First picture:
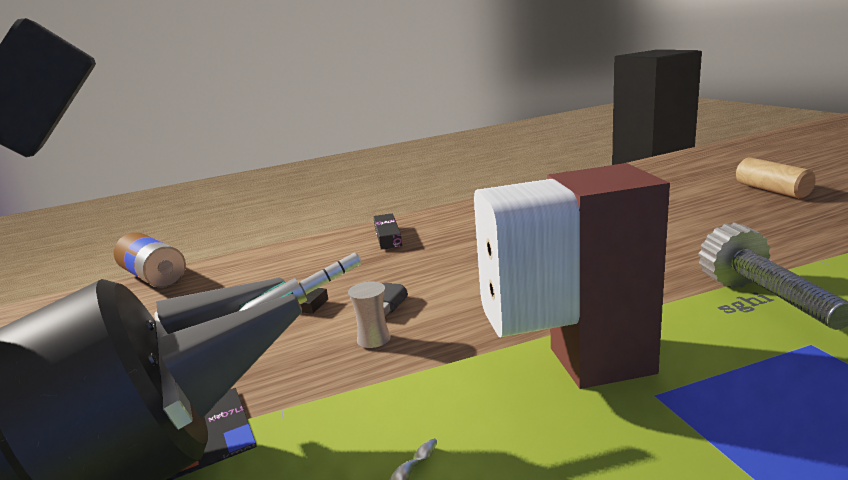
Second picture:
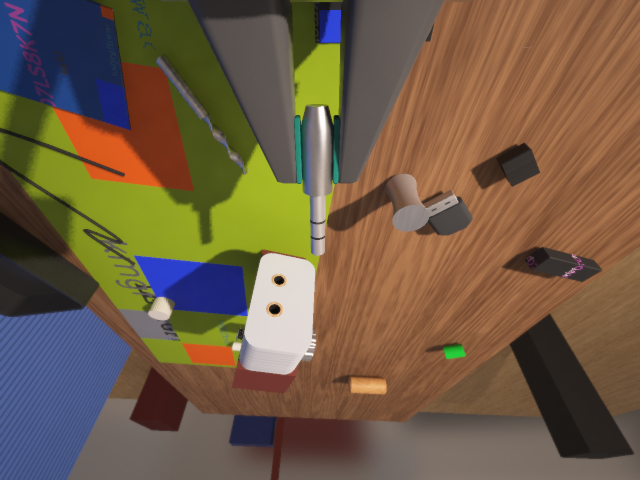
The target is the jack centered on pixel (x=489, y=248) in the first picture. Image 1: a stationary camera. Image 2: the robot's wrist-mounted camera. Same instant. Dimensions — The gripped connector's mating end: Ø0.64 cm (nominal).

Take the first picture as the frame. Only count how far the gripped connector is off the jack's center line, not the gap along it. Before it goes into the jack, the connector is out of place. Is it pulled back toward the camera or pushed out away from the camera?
Pushed out
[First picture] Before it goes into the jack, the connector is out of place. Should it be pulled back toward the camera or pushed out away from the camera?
Pulled back
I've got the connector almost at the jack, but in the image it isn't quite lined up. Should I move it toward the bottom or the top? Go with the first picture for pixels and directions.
bottom
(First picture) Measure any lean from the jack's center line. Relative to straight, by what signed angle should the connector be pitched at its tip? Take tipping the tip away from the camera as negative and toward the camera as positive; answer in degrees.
+10.1°
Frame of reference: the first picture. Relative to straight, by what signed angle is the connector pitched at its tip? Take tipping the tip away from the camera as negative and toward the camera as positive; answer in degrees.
-10.1°
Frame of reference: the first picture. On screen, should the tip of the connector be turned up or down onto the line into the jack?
down
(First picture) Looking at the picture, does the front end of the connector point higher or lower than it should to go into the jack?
higher
